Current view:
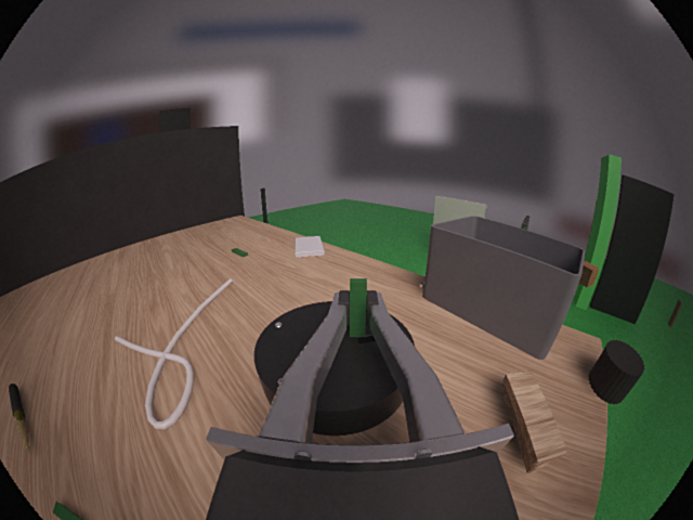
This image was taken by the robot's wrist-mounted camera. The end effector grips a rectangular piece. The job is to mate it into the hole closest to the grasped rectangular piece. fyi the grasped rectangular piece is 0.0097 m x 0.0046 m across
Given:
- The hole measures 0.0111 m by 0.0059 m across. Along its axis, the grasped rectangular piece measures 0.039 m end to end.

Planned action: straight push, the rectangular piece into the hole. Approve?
No. Twist the rectangular piece 16° anticlockwise, as seen from its top. Shift the rectangular piece 0.60 cm to the right and 0.25 cm toward the viewer. Then push it straight in.
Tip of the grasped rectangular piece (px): x=357, y=334
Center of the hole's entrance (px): x=366, y=338
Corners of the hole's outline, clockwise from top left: x=356, y=337, x=373, y=334, x=376, y=340, x=359, y=343
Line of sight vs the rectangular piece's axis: 50°
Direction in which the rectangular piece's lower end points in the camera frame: [0.01, 0.92, 0.38]
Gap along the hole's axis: 0.13 cm
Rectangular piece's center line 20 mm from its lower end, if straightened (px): x=357, y=309
